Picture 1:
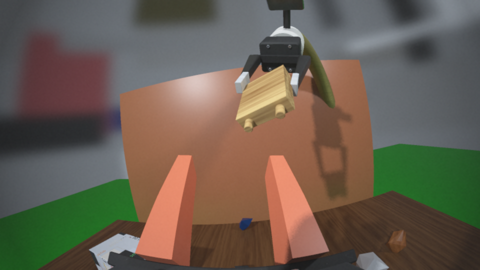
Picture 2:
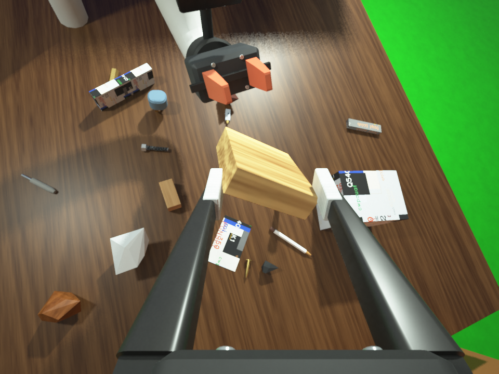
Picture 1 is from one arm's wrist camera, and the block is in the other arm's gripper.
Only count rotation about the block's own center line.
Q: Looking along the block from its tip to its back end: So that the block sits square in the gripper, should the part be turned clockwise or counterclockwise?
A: clockwise
